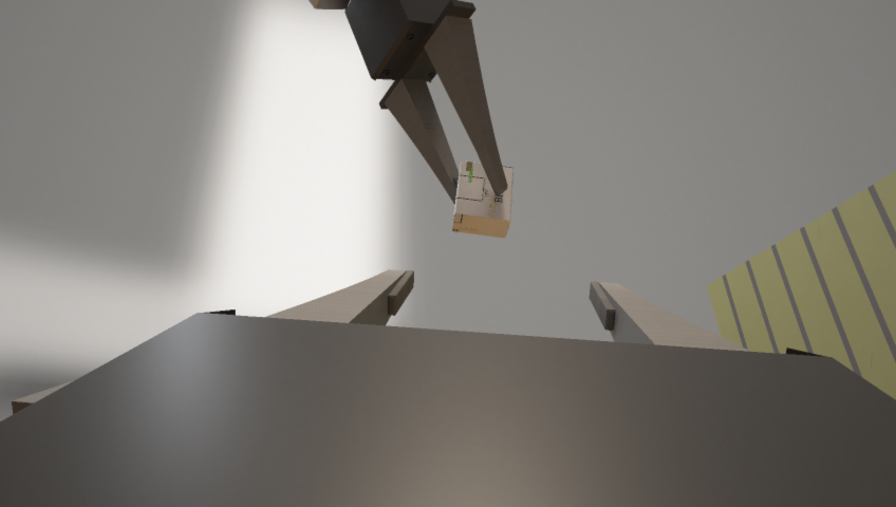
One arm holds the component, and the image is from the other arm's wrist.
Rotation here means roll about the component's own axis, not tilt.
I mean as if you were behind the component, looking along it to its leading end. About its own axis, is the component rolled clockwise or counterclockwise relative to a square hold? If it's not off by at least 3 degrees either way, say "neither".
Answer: Clockwise
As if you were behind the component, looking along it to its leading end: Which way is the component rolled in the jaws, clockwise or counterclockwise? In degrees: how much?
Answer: 27 degrees clockwise
